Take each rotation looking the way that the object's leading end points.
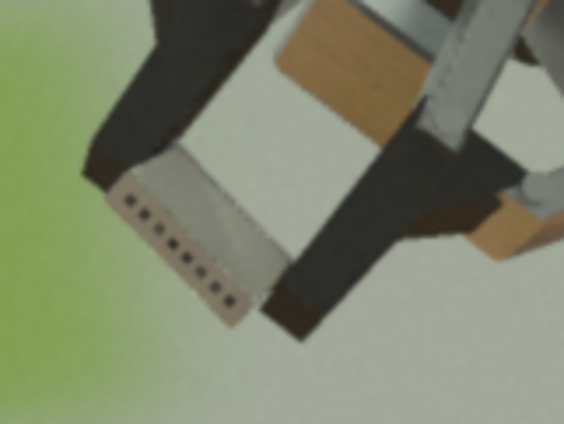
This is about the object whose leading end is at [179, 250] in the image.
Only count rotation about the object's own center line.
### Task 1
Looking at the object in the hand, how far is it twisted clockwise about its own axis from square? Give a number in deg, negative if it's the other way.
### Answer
-8
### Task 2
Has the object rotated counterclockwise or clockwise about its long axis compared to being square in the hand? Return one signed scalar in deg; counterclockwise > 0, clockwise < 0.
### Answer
8
